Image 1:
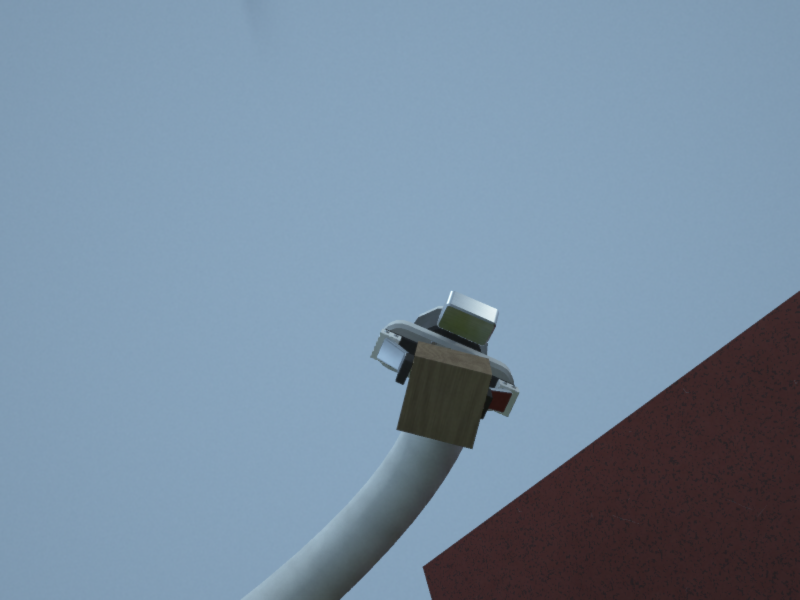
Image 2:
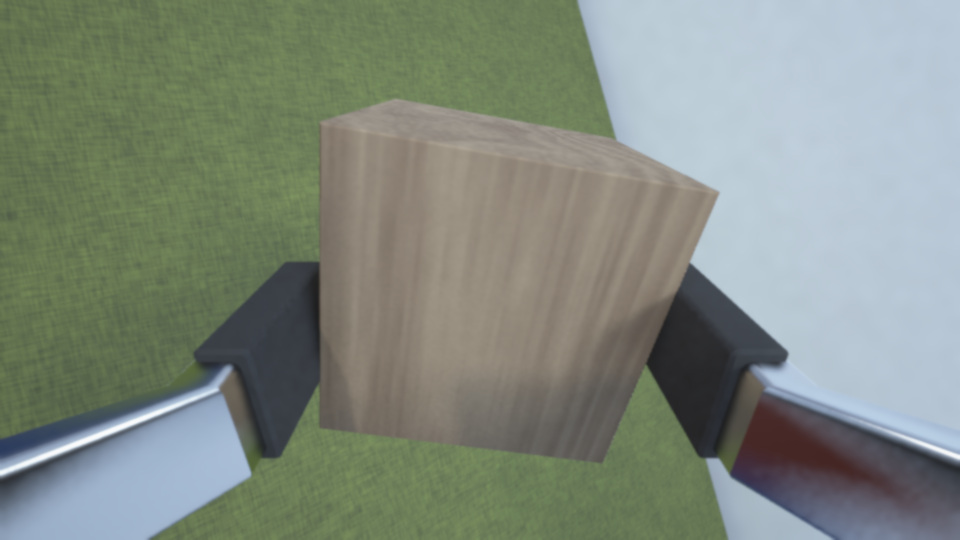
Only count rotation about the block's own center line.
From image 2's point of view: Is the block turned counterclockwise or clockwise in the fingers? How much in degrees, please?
Clockwise, 9.7 degrees
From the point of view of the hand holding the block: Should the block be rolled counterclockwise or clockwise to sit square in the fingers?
Counterclockwise
